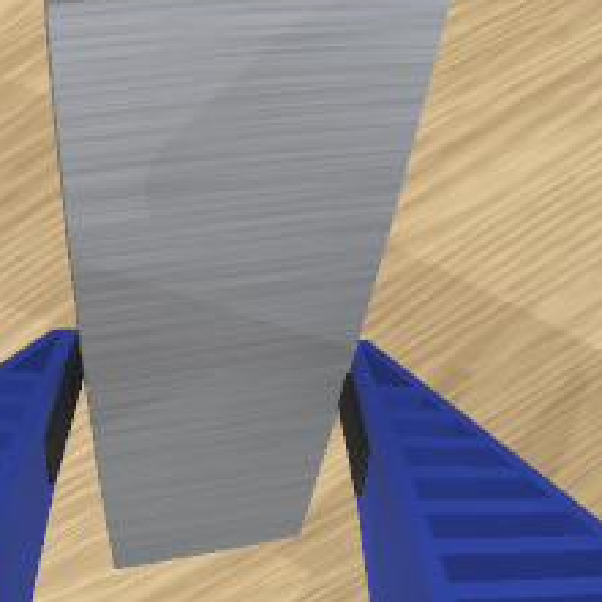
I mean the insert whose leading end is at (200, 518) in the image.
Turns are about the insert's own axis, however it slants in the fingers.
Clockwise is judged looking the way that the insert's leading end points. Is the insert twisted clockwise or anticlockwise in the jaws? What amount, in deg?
14 degrees anticlockwise
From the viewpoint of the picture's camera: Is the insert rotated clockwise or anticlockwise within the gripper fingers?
Anticlockwise
